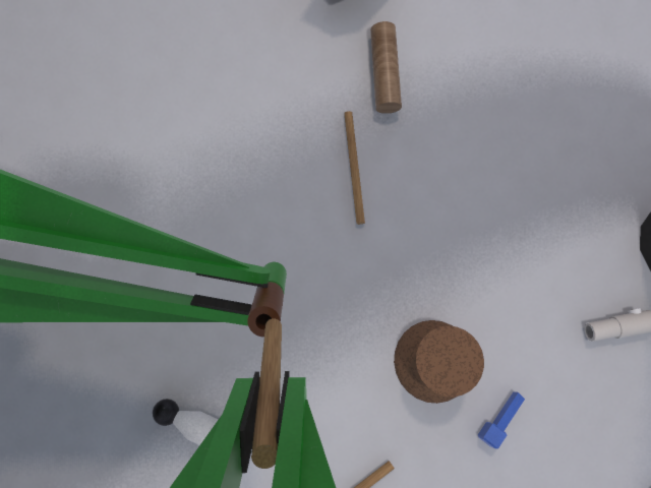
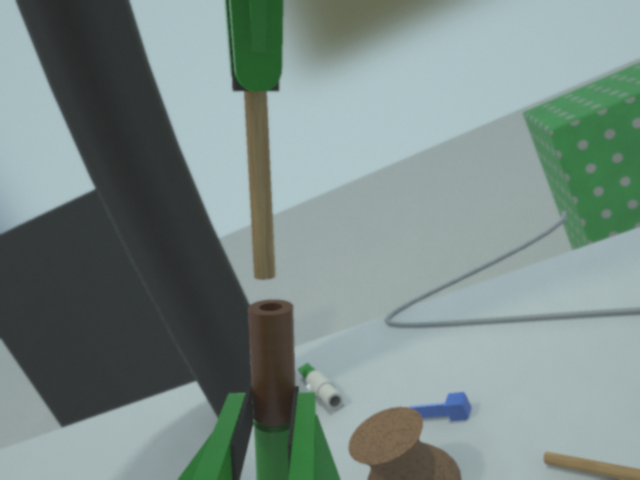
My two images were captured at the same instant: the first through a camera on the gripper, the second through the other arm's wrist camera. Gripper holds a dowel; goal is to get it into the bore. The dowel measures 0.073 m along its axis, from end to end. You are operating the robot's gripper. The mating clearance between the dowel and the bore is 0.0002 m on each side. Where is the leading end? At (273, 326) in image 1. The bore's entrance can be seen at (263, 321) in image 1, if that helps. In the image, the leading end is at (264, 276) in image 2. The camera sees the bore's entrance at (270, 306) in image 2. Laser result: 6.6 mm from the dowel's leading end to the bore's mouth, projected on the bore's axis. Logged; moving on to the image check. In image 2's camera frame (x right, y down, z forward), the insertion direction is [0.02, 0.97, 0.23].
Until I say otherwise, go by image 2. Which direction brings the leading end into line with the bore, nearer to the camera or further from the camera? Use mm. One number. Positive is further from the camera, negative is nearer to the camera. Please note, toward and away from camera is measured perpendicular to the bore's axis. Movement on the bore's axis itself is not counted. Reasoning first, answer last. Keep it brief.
Image 2: leading end at (264, 276), bore at (270, 306)
Image 1: leading end at (273, 326), bore at (263, 321)
Let g be the gap along the axis, d the offset away from image 2's camera, and s the offset to the right in image 2
s ≈ -1.1 mm
In image 2 it looks 7.4 mm out along the axis: 0.94 g + 0.34 d = 7.4
In image 1 it looks 3.4 mm across the axis (right is positive): 0.99 d + 0.12 s = 3.4
Solving: g = 6.6 mm, d = 3.6 mm
So: -3.6
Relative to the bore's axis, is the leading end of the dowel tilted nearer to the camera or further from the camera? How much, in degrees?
nearer, 2°
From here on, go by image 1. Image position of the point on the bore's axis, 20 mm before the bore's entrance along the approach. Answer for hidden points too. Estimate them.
(259, 345)
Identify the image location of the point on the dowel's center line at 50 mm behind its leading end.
(268, 400)
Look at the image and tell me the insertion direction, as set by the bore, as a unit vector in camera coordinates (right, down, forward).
[-0.03, -0.22, 0.98]
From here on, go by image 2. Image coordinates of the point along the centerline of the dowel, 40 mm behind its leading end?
(256, 108)
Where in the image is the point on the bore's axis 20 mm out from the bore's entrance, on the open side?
(267, 225)
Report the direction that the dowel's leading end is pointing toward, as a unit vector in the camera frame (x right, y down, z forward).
[0.03, 0.98, 0.20]
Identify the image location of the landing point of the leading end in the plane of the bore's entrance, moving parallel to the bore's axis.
(265, 302)
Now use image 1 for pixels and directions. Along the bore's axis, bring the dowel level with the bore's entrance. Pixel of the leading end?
(274, 319)
